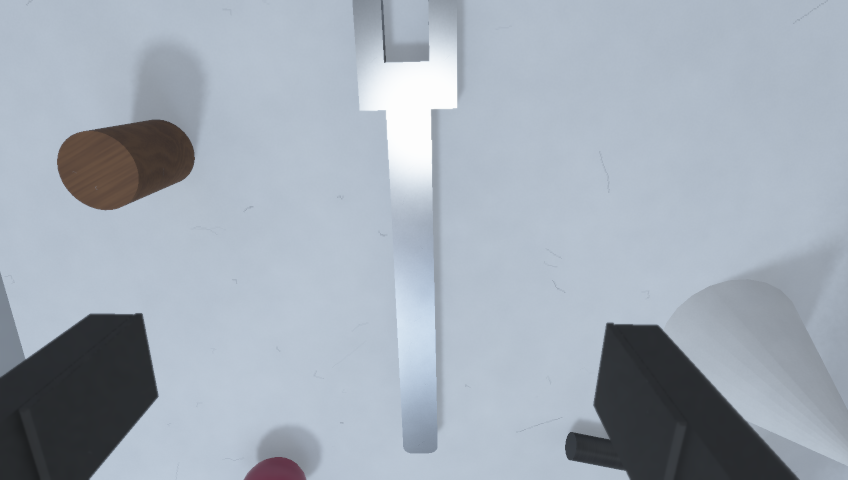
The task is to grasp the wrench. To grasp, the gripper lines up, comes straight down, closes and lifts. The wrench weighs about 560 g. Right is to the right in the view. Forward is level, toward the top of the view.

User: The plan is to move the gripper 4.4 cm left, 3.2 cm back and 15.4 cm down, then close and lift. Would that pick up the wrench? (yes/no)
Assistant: no

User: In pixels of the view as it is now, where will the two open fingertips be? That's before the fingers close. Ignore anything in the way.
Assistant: (236, 247) and (412, 250)

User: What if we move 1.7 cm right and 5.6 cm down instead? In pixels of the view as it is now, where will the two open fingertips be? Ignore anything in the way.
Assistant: (300, 258) and (593, 264)

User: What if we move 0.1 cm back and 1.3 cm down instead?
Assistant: (182, 327) and (579, 335)

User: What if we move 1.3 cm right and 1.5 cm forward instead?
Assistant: (204, 288) and (675, 298)
